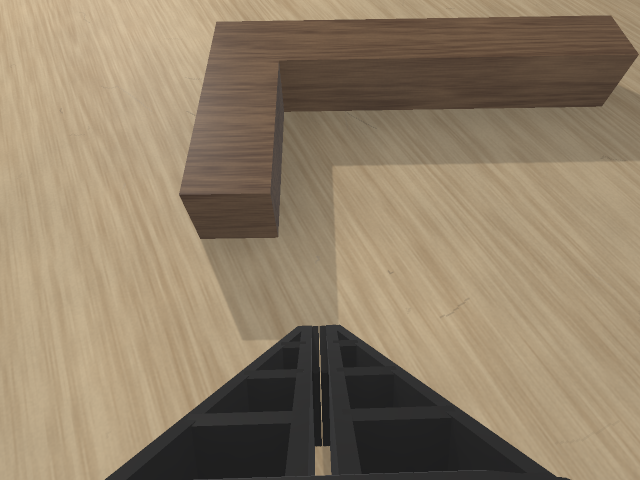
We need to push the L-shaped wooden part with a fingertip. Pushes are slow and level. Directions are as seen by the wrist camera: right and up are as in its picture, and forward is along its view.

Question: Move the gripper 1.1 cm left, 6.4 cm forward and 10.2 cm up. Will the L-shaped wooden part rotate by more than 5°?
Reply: Yes.
